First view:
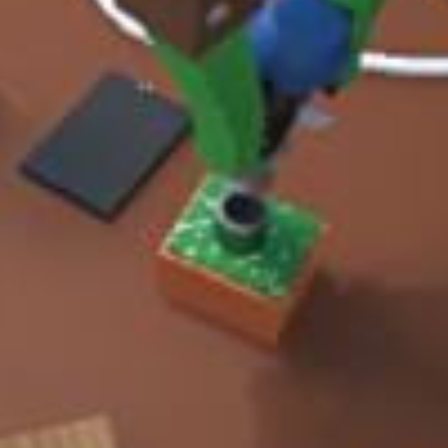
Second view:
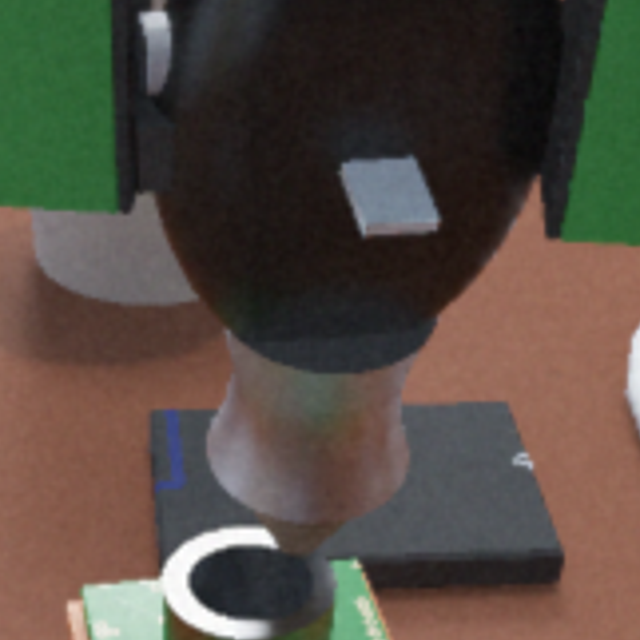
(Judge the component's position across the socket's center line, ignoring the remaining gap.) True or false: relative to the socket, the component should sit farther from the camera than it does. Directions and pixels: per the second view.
False

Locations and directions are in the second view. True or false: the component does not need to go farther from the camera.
True

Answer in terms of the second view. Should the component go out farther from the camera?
No

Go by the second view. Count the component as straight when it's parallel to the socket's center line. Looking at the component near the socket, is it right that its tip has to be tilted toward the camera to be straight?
Yes

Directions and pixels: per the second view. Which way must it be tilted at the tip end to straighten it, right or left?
right

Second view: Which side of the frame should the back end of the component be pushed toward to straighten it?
Left

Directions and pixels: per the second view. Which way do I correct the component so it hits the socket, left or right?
left

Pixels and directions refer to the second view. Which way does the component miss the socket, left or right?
right

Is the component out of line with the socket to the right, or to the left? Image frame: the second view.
right
